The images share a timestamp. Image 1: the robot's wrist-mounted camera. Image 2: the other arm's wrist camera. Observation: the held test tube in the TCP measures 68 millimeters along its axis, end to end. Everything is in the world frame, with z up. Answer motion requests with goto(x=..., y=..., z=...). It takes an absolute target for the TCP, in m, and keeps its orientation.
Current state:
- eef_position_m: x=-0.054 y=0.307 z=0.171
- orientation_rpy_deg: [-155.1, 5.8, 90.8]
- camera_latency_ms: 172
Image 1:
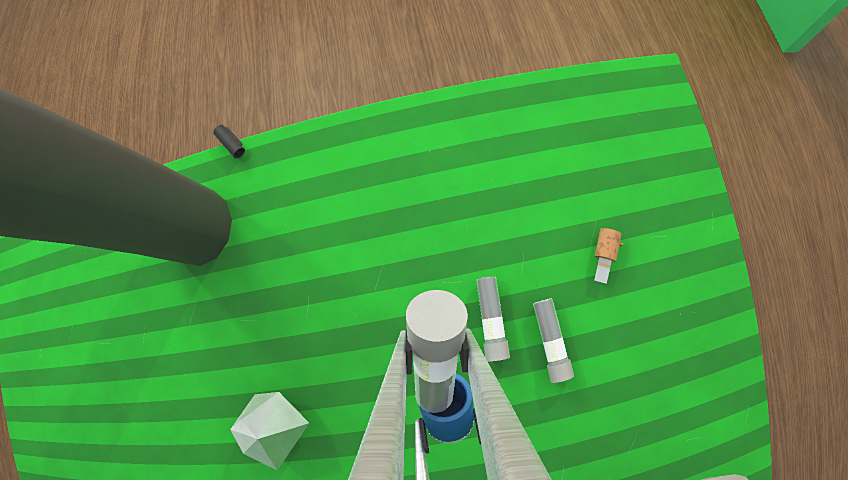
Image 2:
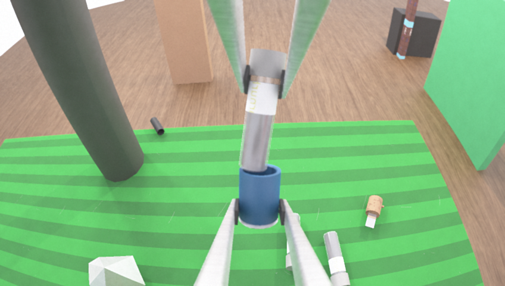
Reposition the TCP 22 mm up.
goto(x=-0.054, y=0.307, z=0.193)
